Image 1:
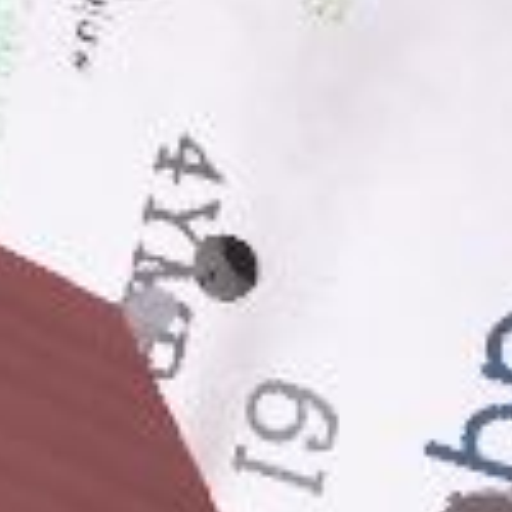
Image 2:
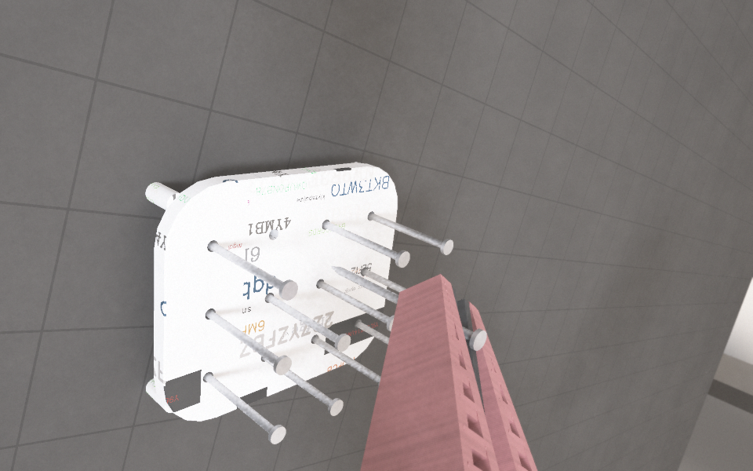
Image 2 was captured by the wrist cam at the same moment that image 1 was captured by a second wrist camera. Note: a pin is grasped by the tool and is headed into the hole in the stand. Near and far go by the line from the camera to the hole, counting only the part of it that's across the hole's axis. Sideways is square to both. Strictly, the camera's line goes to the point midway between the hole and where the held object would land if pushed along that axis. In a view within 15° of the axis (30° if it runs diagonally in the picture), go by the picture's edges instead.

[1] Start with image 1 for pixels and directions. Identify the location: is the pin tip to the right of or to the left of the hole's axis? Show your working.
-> Tip at [172, 296], hole at [225, 268]
Gap along the axis ≈ 19.4 mm
Pushed straight in, it lands at [295, 218]
Its miss has a component of 69.4 px right
Scale that way ≈ 22.7 px/mm
Offset = 69.4 / 22.7 = 3.1 mm
Answer: Right
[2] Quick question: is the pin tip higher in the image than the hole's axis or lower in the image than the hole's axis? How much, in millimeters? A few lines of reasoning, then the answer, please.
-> Tip at [172, 296], hole at [225, 268]
Gap along the axis ≈ 19.4 mm
Pushed straight in, it lands at [295, 218]
Its miss has a component of 54.6 px toward the top of the picture
Scale that way ≈ 22.6 px/mm
Offset = 54.6 / 22.6 = 2.4 mm
Answer: 2.4 mm higher
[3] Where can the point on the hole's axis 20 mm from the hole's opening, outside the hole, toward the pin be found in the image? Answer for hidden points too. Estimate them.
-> [91, 353]
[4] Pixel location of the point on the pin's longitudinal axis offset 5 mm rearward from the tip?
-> [134, 321]
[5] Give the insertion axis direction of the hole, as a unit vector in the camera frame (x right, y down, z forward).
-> [0.44, -0.10, 0.89]
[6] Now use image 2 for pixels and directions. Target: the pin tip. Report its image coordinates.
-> [331, 266]
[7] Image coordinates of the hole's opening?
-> [273, 234]
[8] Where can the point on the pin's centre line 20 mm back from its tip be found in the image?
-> [390, 296]
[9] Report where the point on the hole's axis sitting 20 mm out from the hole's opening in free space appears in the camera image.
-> [324, 260]
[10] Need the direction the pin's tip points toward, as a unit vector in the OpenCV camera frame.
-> [-0.70, -0.29, 0.65]
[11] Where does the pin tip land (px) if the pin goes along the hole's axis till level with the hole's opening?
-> [282, 241]
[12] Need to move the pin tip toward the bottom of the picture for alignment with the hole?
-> No
